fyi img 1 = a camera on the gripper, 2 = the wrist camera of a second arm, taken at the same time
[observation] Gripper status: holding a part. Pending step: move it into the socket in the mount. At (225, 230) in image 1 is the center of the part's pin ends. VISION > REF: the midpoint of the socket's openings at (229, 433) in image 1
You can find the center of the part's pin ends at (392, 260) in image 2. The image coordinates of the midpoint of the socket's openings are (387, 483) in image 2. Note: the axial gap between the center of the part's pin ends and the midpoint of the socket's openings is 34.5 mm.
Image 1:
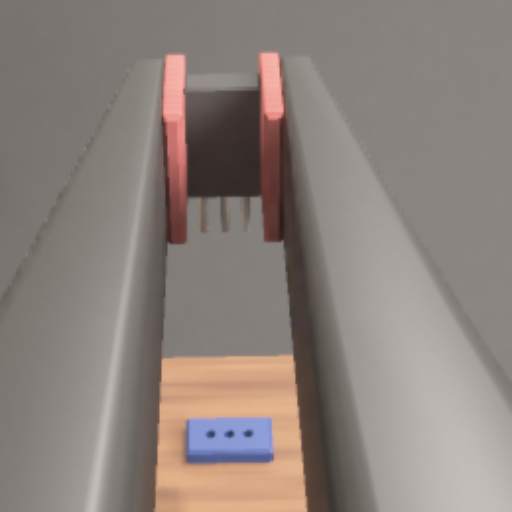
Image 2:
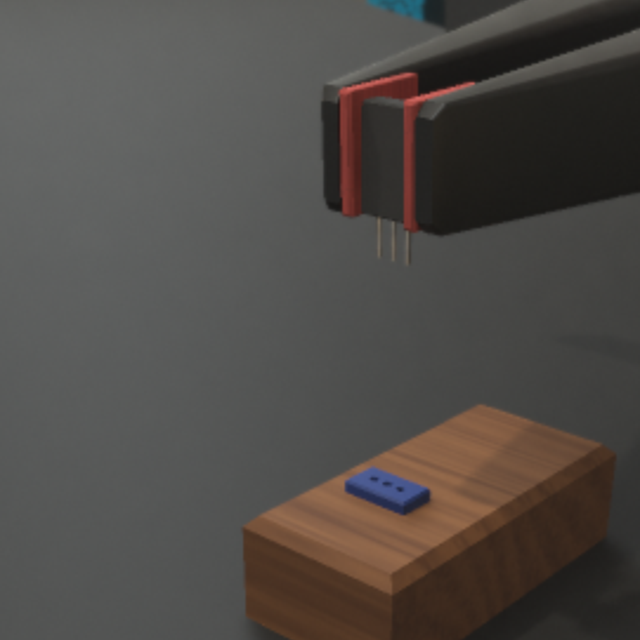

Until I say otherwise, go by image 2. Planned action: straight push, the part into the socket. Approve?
Yes. It's lined up and straight, so push it straight in.
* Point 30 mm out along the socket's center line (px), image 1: (225, 259)
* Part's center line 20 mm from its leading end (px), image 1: (222, 87)
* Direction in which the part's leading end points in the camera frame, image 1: [0.02, 0.84, 0.53]
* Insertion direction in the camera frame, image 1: [0.02, 0.84, 0.53]
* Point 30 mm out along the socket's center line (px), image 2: (392, 291)
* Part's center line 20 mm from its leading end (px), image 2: (396, 109)
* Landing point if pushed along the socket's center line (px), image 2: (387, 483)
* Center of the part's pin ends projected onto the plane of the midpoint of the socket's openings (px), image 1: (229, 433)
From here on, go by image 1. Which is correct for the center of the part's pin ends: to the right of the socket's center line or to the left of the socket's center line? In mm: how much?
0.0 mm
